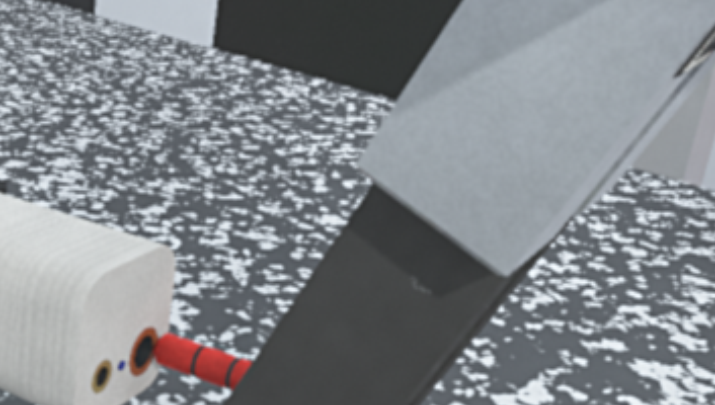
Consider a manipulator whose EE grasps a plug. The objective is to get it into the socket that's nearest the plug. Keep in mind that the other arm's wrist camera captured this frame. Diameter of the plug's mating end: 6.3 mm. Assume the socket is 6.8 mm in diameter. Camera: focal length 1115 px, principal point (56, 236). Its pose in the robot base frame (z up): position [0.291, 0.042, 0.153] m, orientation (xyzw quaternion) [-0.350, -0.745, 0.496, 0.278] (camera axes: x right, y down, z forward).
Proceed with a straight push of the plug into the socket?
No. Tilt the plug's back end 2 degrees away from the camera, pivoting on its tip. Move the plug 2 mm down in the image and 4 mm towards the camera. Then guide it straight in.
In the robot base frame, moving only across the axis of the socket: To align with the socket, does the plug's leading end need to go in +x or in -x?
+x
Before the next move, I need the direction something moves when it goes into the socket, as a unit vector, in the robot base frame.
[0.00, -1.00, 0.00]
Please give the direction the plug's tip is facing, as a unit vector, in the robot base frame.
[-0.02, -1.00, -0.03]
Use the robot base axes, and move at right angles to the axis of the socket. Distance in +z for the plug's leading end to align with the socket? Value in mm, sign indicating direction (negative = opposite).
0
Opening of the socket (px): (143, 351)
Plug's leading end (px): (159, 347)
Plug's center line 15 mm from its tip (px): (226, 370)
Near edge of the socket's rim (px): (135, 348)
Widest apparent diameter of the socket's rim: 35 px
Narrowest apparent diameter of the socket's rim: 16 px
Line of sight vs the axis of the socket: 63 degrees
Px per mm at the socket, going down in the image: 5.2
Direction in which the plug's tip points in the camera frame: [-0.78, -0.24, 0.57]
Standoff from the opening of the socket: 1 mm
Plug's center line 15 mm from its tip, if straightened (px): (227, 372)
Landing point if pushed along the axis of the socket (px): (155, 345)
